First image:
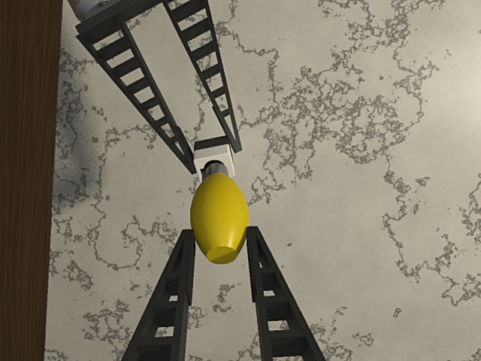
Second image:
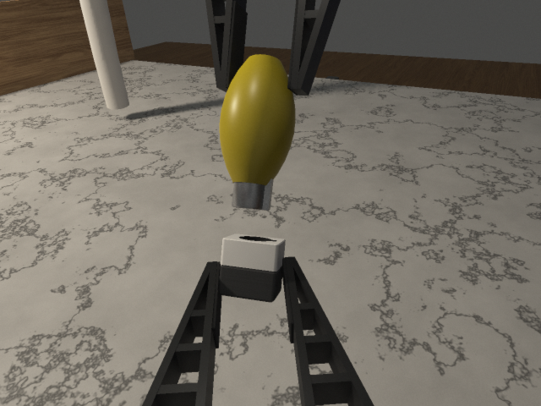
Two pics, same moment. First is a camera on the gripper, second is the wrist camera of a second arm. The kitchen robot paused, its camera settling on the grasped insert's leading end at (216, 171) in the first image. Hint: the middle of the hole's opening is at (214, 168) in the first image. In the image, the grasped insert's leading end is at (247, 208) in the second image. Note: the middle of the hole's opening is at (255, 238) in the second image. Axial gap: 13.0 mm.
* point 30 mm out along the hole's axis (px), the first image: (215, 198)
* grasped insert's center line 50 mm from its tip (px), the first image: (220, 235)
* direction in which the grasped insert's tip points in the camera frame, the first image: [-0.08, -0.67, 0.73]
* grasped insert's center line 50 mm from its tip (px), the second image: (261, 90)
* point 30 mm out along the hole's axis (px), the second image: (261, 169)
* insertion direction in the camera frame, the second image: [-0.09, 1.00, 0.04]
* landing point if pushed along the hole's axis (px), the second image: (245, 239)
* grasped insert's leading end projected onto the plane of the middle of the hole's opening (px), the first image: (216, 159)
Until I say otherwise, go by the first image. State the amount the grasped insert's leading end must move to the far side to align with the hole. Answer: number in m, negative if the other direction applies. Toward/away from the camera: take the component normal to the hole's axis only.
+0.0073
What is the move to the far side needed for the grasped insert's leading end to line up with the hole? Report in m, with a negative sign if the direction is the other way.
+0.0073
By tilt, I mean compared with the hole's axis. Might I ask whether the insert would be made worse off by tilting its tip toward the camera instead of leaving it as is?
Yes
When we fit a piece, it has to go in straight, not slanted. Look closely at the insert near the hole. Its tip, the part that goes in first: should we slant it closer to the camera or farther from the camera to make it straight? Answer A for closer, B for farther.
B
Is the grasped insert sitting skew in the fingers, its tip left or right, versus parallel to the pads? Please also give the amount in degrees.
left, 2 deg
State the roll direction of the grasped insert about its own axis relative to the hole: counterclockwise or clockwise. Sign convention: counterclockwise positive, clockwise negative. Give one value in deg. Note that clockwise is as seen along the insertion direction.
-2
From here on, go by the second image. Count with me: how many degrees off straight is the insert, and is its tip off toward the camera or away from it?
5 degrees, toward the camera.
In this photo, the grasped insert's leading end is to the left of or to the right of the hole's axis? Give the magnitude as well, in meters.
left, 0.0043 m
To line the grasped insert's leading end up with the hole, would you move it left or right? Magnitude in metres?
right, 0.0043 m
